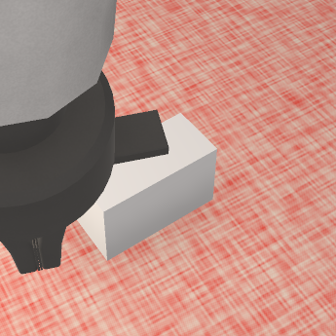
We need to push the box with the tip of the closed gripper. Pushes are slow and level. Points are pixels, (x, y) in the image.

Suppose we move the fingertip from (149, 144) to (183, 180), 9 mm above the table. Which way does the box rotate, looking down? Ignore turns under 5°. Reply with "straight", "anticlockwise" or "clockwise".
clockwise
